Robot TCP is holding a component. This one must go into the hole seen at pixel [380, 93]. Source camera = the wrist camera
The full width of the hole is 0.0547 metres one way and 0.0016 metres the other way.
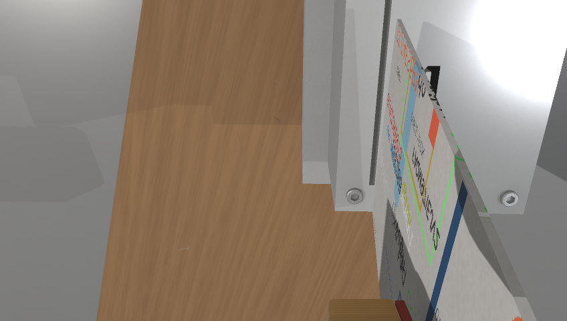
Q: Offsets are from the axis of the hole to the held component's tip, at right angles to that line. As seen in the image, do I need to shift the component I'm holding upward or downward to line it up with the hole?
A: upward
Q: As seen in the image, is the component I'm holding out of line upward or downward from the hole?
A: downward
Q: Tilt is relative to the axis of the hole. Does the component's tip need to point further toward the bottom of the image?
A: Yes
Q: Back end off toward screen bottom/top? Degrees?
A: Toward screen bottom, 9°
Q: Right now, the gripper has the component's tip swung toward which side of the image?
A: Right
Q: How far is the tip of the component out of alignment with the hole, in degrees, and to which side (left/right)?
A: 5 degrees, right
